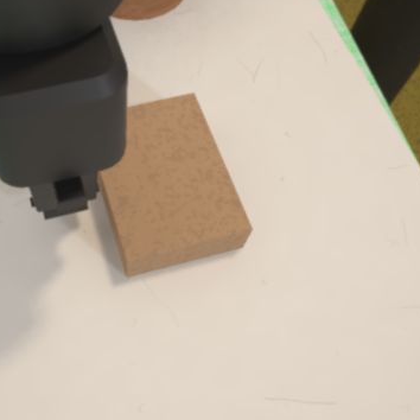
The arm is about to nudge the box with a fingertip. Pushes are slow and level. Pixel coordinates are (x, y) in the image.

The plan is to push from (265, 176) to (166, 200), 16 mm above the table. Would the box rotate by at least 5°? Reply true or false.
true
